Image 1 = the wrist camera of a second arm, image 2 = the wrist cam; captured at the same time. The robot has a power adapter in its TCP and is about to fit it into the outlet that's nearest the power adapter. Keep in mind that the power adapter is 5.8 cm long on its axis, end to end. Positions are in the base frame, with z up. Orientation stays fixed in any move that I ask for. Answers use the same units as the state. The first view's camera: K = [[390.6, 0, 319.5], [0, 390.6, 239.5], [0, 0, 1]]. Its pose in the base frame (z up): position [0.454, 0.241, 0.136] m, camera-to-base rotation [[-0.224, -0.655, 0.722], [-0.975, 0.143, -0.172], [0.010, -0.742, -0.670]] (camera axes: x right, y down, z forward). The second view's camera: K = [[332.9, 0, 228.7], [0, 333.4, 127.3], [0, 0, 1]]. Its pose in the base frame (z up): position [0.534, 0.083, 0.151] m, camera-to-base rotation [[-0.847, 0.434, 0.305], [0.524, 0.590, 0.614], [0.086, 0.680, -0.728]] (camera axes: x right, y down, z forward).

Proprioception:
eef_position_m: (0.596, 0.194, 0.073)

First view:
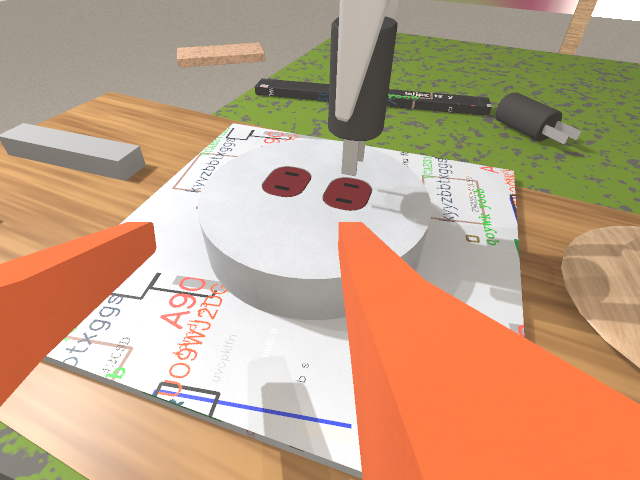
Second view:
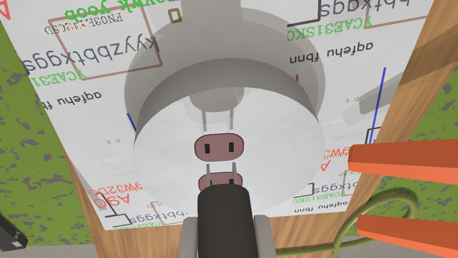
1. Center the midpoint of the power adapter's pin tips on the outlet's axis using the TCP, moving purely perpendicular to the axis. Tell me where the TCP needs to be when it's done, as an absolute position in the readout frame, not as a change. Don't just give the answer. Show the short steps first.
Now at (0.596, 0.194, 0.073)
Move by (0.001, 0.001, 0.000)
x: 0.596 + 0.001 = 0.597
y: 0.194 + 0.001 = 0.195
z: 0.073 + 0.000 = 0.073
Answer: (0.597, 0.195, 0.073)
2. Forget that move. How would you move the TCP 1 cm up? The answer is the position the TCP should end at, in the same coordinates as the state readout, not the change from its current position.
(0.596, 0.194, 0.083)
